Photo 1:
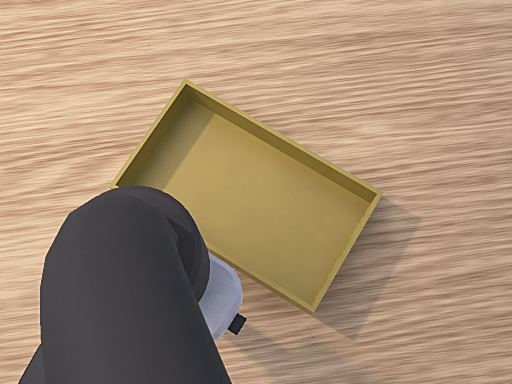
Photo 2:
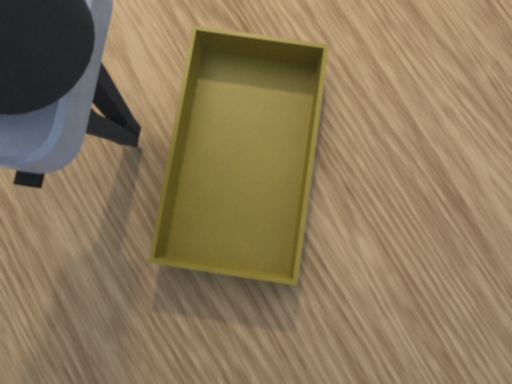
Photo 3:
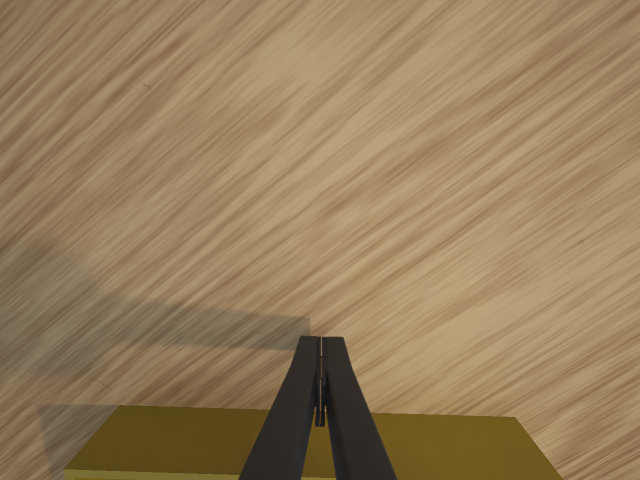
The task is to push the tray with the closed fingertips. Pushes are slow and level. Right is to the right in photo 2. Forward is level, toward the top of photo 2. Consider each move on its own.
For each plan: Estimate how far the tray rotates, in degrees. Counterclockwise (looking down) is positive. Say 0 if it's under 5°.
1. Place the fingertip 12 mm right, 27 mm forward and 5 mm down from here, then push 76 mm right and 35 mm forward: -21
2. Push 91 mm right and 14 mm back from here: 0
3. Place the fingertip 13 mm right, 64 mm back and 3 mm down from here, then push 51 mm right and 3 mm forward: 11
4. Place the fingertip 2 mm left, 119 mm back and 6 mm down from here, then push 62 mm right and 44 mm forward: 14
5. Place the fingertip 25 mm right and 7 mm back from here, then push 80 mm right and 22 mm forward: -20
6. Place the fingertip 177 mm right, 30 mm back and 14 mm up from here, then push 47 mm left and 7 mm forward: 0
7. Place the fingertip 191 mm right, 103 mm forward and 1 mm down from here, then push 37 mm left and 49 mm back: 0
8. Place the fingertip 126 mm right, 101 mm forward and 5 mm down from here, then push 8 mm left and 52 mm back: 0
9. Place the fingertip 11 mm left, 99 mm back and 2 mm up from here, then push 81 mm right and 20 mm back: 19
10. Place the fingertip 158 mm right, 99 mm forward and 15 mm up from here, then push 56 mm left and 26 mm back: 12
